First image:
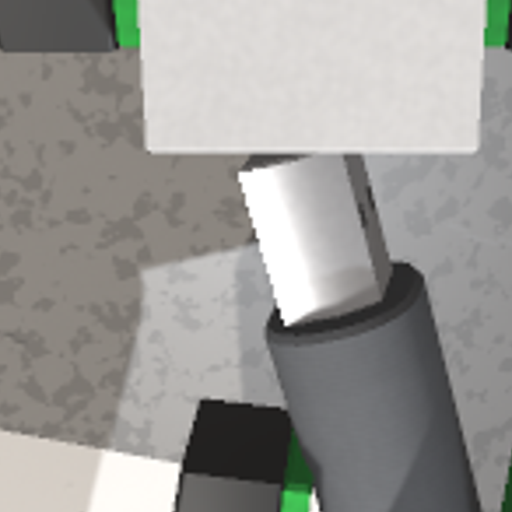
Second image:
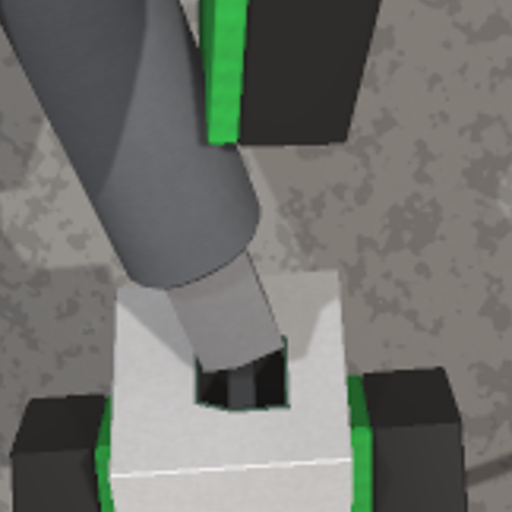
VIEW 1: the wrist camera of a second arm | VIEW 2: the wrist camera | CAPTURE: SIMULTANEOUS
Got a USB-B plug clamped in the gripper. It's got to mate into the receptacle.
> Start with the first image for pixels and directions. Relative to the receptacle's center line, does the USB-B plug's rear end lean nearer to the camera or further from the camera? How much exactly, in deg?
Further, 1 deg
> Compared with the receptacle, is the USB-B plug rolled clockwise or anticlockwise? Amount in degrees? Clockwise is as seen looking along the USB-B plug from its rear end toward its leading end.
Anticlockwise, 11 deg
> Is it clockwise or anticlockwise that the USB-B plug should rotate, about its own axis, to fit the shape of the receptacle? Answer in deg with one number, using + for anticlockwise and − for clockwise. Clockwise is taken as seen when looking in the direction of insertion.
-11
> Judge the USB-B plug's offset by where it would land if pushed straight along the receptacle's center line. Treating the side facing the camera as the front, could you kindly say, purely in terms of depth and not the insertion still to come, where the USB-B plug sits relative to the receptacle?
Behind it
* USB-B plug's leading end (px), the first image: (297,140)
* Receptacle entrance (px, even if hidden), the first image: (294,108)
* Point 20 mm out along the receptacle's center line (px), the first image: (296,381)
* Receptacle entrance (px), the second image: (241,374)
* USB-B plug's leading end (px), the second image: (237,337)
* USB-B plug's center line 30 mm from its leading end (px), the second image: (105,44)
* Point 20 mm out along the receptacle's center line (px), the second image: (228,187)
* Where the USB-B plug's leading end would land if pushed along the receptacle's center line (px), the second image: (238,359)
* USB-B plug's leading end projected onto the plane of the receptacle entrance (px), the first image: (297,101)
